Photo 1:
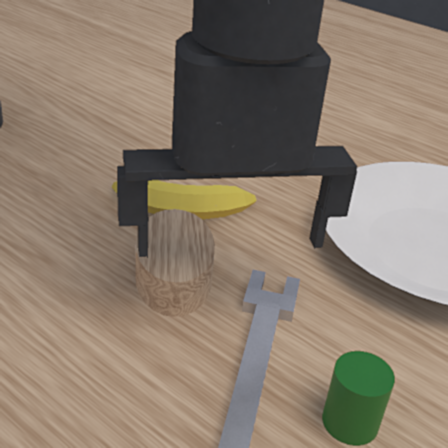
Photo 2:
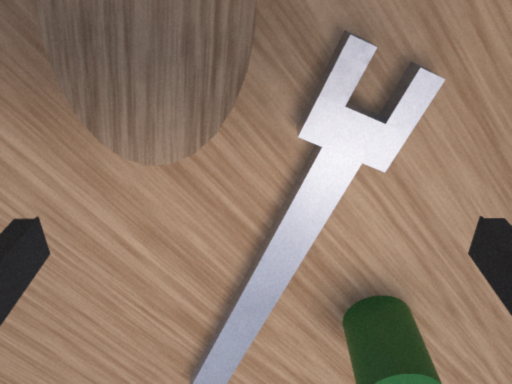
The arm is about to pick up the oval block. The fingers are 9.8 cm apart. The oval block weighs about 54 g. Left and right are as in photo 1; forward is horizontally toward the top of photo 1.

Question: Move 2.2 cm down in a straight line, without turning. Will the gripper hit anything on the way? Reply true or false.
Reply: false
